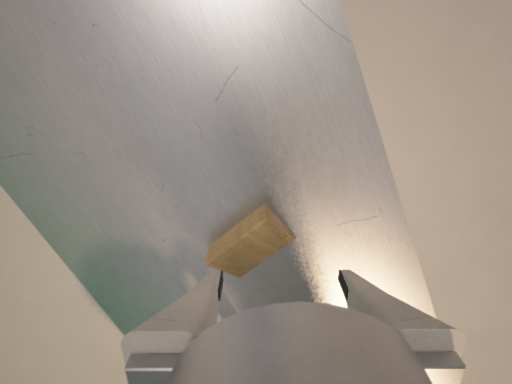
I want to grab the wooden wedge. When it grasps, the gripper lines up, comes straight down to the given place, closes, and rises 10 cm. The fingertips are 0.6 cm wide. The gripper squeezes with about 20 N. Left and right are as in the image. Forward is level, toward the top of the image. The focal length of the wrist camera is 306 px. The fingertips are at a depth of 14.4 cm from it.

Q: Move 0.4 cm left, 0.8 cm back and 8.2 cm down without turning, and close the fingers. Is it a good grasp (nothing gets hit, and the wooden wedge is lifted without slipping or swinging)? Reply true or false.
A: false

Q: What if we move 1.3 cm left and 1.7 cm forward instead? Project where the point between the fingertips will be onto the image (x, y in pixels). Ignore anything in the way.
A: (253, 244)

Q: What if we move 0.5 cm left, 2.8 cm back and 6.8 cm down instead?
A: (265, 246)

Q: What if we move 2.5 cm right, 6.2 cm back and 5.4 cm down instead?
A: (308, 298)

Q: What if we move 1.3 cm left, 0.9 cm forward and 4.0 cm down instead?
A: (253, 217)

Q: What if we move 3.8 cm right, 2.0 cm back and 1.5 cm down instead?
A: (347, 288)

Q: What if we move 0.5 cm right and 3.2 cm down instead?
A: (284, 239)

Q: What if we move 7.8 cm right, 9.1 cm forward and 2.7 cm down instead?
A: (460, 65)

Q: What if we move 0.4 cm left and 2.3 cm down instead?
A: (269, 248)
